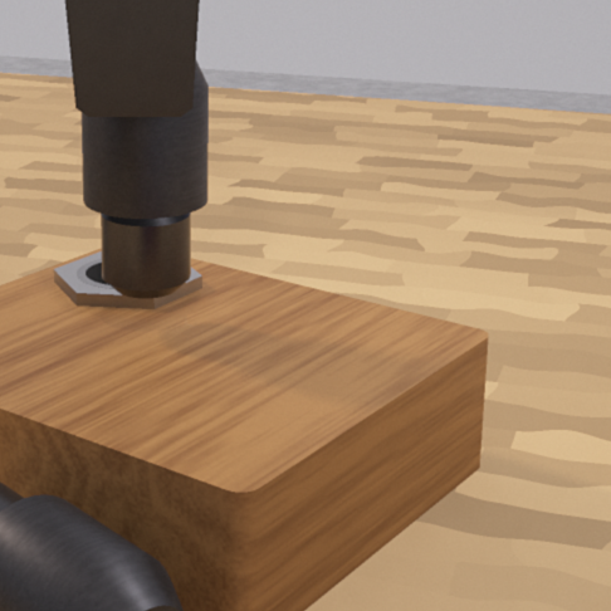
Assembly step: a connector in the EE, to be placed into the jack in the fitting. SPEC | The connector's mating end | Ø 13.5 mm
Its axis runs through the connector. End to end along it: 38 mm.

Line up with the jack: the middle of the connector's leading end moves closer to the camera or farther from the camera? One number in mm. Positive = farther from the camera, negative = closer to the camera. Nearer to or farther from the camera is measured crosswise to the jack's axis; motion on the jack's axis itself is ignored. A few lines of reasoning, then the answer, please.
Leading end at [146, 287], jack at [127, 272]
Gap along the axis ≈ 3.9 mm
Pushed straight in, it lands at [146, 311]
Its miss has a component of 39.5 px closer to the camera
Scale that way ≈ 2.13 px/mm
Offset = 39.5 / 2.13 = 18.5 mm
=> +18.5
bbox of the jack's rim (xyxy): [85, 259, 169, 286]
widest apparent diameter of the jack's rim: 84 px
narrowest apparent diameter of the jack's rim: 27 px
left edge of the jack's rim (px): [85, 273]
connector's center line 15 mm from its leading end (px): [145, 193]
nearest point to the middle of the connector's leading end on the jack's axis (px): [127, 249]
